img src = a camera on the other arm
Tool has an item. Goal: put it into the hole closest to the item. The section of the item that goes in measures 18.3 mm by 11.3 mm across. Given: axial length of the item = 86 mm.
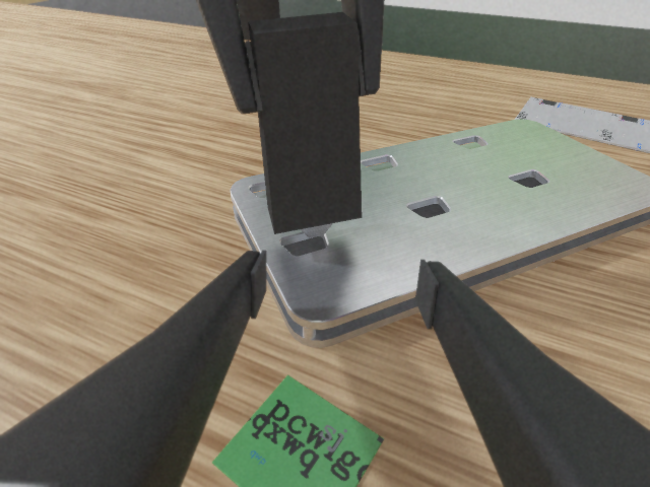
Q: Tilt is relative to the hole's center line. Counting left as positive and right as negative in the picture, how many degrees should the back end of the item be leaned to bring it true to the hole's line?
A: -3°

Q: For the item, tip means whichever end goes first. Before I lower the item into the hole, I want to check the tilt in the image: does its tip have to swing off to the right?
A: No

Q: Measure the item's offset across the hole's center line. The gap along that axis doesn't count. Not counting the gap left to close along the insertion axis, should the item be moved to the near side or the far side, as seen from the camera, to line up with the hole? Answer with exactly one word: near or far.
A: near

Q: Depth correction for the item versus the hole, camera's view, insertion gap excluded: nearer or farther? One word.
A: nearer

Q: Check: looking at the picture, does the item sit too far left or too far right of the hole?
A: Too far right

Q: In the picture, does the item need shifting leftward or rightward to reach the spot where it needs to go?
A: It needs shifting leftward.

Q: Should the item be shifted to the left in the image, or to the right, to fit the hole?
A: It should be shifted to the left.

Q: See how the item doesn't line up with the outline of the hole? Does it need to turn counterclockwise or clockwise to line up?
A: counterclockwise

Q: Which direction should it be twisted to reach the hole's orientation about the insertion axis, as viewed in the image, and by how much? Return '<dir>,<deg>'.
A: counterclockwise,10
